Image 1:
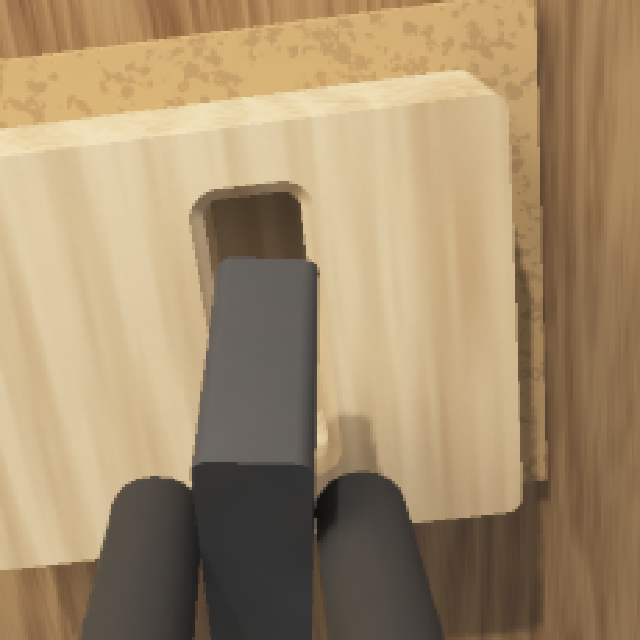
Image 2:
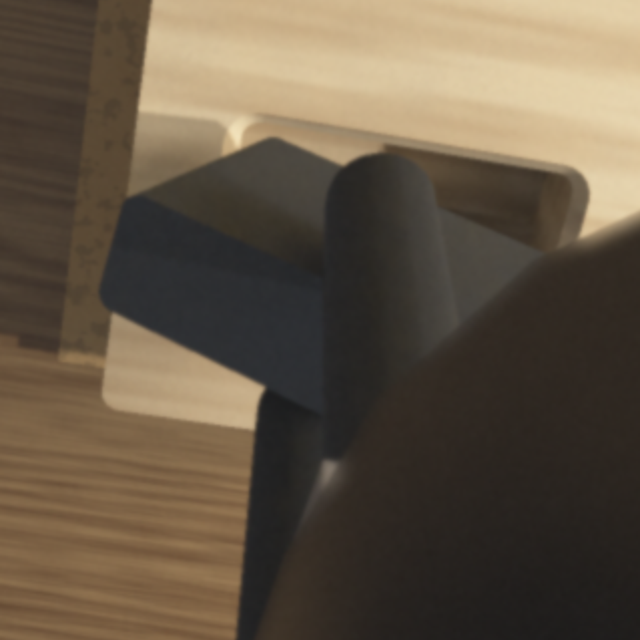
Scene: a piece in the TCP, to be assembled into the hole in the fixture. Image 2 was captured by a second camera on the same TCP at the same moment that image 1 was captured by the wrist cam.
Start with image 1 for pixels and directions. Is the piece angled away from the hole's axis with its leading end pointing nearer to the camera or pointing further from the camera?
Nearer
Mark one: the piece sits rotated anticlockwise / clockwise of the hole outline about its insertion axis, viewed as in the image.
clockwise
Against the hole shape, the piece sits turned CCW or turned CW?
CW
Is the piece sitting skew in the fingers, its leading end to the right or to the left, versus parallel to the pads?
Right
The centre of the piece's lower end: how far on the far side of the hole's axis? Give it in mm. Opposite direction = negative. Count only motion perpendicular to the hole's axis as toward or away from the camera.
0.4
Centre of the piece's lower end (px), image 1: (271, 376)
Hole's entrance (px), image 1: (269, 340)
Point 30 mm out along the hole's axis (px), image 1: (269, 425)
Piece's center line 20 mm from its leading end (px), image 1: (263, 486)
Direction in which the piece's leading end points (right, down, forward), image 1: [0.04, -0.73, 0.69]
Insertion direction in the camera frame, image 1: [-0.02, -0.41, 0.91]
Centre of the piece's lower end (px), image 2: (403, 248)
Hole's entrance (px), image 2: (402, 203)
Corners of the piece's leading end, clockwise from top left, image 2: (264, 131), (589, 272), (549, 369), (234, 225)
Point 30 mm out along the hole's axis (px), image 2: (414, 313)
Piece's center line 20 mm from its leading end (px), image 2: (347, 295)
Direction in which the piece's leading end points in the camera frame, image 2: [0.32, -0.19, 0.93]
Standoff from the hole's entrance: 13.2 mm
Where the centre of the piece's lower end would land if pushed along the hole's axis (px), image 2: (399, 204)
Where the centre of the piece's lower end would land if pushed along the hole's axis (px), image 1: (271, 343)
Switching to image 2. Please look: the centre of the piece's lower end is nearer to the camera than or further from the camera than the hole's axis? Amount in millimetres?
0.1 mm further
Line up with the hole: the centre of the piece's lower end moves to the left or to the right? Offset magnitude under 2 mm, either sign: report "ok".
ok
